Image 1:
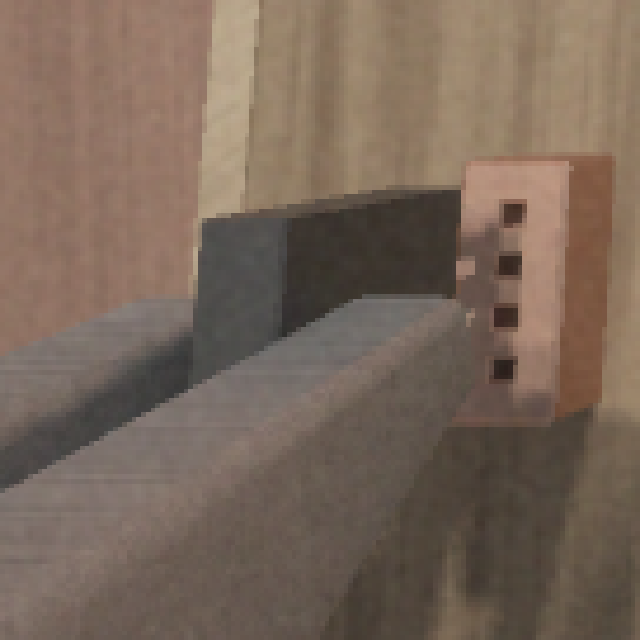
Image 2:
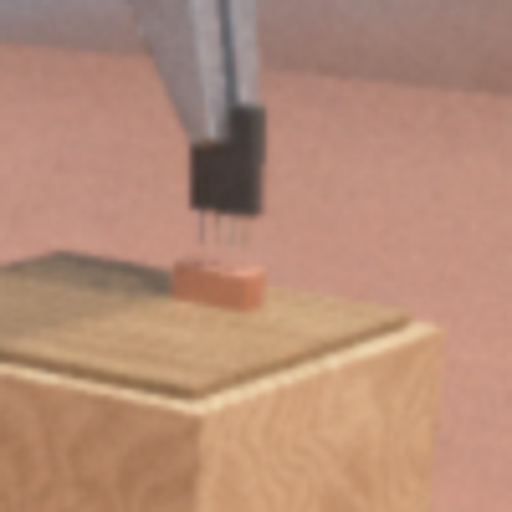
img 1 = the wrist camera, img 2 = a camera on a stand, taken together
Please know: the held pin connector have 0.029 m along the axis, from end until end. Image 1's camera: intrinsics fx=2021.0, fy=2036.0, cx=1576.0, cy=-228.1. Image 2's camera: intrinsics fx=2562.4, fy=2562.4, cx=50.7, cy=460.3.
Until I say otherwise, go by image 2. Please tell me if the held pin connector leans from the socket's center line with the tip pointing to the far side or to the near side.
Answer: far side

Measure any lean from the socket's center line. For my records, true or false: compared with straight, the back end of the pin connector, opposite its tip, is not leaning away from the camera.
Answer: True

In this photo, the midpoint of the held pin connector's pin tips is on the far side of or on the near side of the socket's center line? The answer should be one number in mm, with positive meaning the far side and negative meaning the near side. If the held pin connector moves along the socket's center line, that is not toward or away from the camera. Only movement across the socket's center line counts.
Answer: 0.4
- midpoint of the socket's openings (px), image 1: (506, 291)
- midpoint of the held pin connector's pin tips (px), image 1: (465, 292)
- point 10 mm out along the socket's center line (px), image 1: (431, 311)
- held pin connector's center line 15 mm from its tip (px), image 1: (358, 324)
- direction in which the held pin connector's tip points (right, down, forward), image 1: [-0.11, 0.12, 0.99]
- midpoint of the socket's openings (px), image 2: (219, 266)
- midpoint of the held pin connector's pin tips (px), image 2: (225, 245)
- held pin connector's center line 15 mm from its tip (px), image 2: (226, 172)
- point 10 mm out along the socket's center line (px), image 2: (222, 217)
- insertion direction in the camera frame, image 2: [-0.04, 0.96, 0.27]
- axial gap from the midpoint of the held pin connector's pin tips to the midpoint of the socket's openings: 4.3 mm
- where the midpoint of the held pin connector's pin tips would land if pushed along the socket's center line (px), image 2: (223, 266)
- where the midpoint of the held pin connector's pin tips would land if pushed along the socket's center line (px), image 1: (496, 284)

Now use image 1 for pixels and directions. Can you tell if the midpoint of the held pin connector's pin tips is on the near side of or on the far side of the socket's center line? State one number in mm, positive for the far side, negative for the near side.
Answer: 0.6
